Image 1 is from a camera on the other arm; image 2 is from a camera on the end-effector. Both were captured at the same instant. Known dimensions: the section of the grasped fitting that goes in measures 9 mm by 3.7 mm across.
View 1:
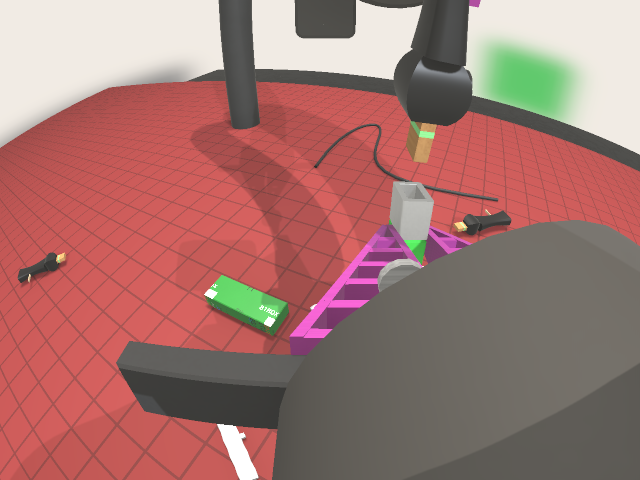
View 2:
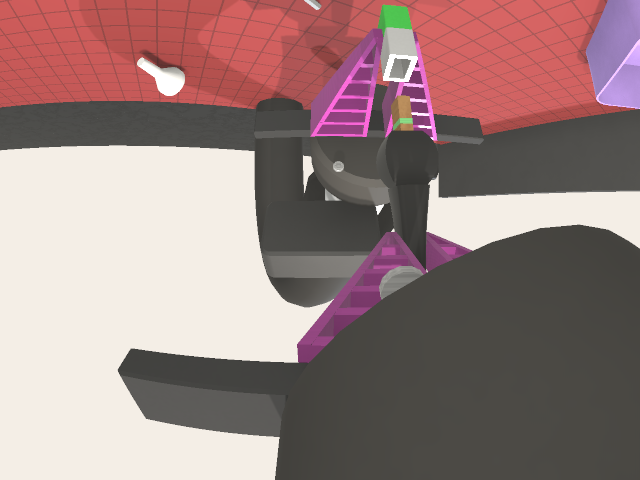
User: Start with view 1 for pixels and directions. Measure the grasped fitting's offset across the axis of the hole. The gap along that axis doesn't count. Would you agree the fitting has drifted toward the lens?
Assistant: Yes

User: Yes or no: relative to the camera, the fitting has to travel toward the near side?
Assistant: No

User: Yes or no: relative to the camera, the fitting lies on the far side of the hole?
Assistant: No

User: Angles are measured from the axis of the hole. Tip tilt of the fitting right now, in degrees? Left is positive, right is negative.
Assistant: +6°

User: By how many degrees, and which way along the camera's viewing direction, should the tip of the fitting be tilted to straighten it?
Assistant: 10° toward the camera
